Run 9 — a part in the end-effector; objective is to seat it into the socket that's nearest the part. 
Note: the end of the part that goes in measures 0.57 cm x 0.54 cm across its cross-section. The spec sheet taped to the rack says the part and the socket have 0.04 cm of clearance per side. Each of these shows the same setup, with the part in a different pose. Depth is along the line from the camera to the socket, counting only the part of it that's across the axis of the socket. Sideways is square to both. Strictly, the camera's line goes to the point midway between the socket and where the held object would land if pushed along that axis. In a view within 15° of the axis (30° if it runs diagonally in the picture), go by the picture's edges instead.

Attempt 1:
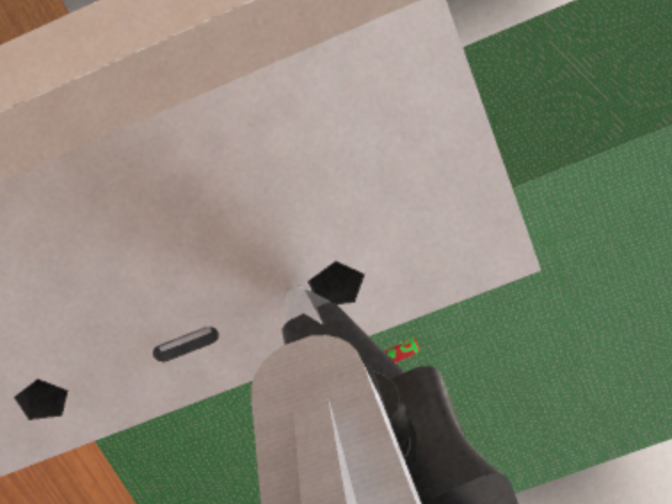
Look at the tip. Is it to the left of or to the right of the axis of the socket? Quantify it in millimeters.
Left, 4.7 mm
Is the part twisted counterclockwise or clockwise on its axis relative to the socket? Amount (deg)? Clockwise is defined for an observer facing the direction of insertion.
Clockwise, 1°
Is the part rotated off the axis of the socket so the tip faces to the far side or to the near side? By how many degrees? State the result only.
Near side, 3°
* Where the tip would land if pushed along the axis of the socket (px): [295, 289]
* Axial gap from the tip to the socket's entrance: 0.8 mm

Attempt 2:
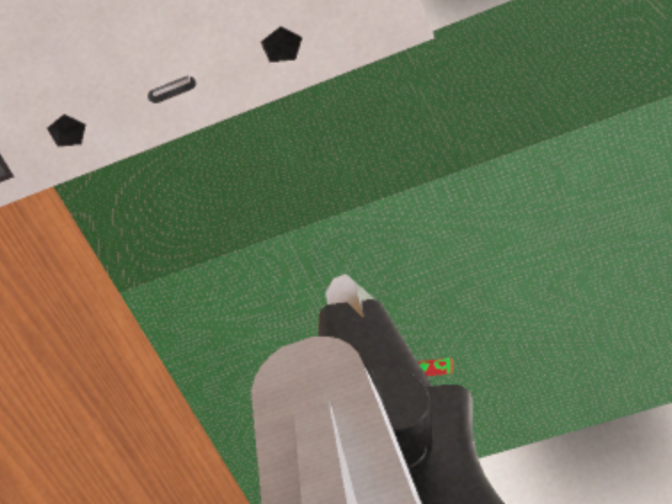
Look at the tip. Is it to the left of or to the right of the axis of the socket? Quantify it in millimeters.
Left, 0.8 mm
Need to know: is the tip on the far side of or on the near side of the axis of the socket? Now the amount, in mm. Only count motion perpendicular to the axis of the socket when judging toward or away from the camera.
Far side, 2.4 mm
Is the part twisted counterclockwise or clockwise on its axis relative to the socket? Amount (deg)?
Clockwise, 15°
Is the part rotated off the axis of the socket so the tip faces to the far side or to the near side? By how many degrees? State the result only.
Near side, 1°
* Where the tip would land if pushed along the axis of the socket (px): [280, 59]
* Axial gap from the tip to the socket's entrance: 55.4 mm

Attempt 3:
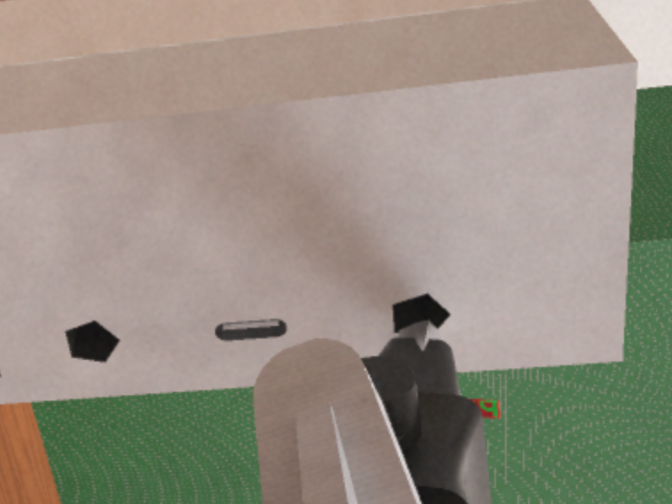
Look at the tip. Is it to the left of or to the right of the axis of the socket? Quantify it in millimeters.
Right, 0.4 mm
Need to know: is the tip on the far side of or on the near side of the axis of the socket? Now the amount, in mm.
Far side, 1.5 mm
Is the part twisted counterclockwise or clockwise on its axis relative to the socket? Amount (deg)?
Counterclockwise, 3°
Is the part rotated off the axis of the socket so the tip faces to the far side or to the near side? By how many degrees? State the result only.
Far side, 13°
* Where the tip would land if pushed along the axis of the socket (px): [425, 325]
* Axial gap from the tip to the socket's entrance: 0.6 mm
